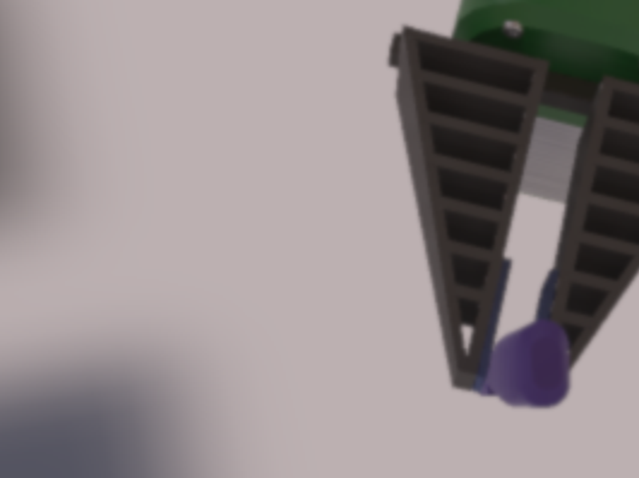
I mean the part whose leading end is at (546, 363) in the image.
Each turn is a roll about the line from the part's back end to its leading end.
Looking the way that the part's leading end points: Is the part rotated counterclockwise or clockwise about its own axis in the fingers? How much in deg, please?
Clockwise, 17°

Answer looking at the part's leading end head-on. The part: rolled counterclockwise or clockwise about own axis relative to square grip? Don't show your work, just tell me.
Counterclockwise
